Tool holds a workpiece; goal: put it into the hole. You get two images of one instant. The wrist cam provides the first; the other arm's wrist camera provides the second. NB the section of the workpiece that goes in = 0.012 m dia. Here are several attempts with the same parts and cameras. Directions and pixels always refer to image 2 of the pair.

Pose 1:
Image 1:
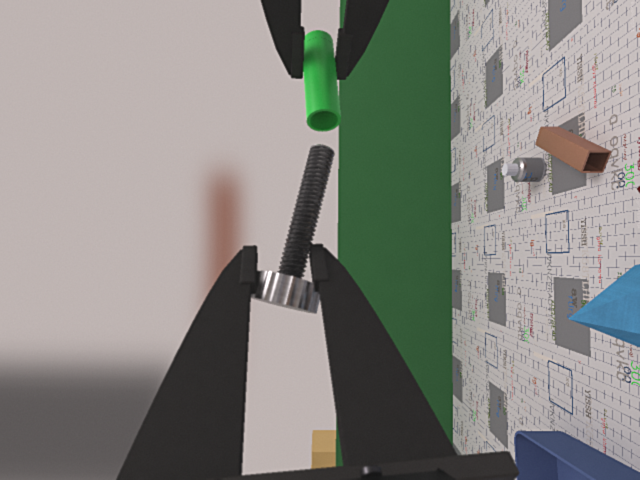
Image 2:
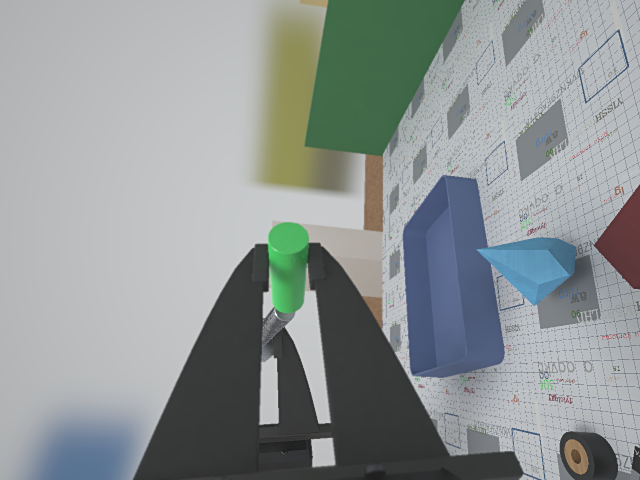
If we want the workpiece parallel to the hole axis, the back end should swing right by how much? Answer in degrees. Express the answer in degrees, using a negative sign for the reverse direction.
16
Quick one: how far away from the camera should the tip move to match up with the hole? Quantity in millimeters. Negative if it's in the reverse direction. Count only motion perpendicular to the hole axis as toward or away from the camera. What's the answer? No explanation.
-1.5
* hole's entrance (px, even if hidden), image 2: [288, 298]
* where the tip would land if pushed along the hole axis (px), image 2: [285, 295]

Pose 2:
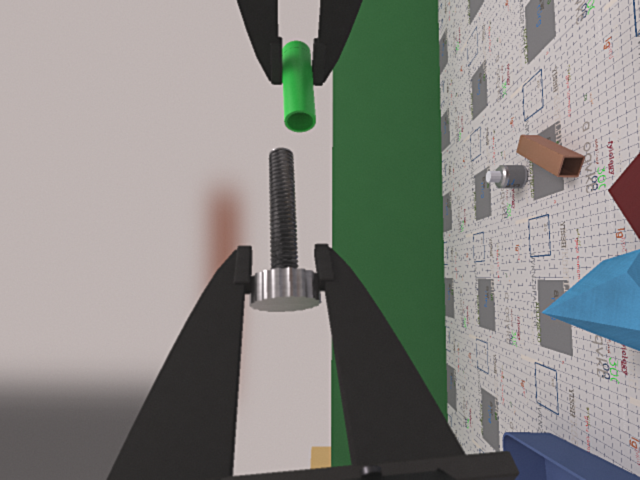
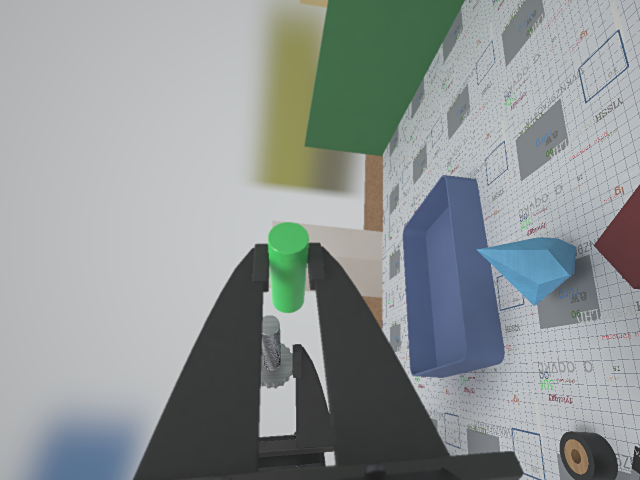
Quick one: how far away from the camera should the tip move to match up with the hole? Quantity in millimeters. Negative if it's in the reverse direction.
2.8
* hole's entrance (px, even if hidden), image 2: [288, 298]
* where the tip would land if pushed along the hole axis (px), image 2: [267, 304]
